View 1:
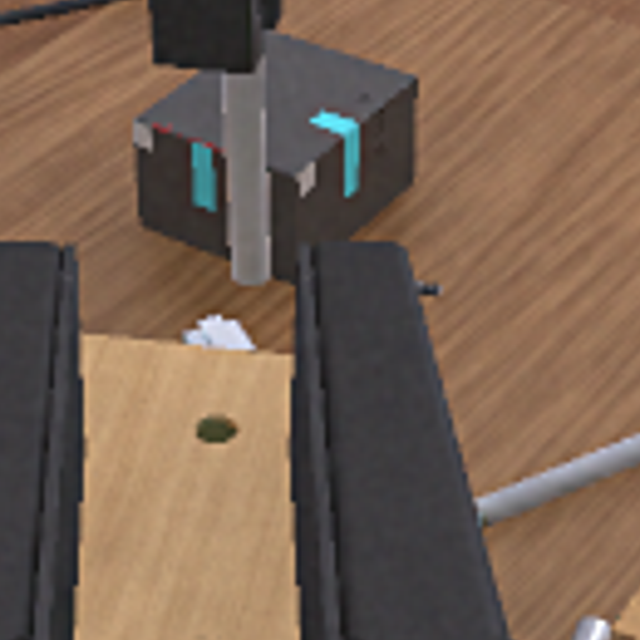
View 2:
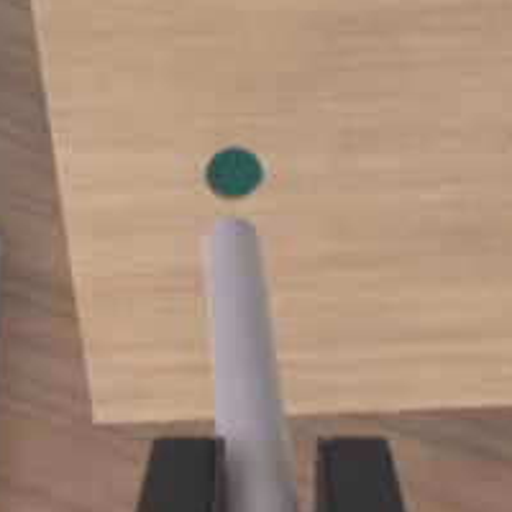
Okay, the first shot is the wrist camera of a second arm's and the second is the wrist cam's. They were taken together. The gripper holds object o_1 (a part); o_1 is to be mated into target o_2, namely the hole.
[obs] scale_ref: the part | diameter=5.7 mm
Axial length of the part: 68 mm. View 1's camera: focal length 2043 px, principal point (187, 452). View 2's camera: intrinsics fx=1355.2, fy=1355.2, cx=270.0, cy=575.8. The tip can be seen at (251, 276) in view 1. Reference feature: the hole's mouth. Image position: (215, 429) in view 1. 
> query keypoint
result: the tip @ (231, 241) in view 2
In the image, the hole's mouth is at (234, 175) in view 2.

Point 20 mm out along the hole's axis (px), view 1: (211, 325)
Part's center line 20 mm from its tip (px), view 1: (246, 162)
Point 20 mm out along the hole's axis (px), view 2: (234, 254)
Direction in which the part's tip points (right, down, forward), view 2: [-0.07, -0.65, 0.76]
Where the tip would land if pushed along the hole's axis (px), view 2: (232, 122)
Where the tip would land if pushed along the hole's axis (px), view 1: (256, 434)
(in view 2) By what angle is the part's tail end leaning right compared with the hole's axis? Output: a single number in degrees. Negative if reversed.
3
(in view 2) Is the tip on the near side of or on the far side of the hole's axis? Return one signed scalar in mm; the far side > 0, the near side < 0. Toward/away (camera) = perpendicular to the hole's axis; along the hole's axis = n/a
-6.4
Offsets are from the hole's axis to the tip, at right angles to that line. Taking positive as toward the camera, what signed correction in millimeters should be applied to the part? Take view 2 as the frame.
-6.4 mm
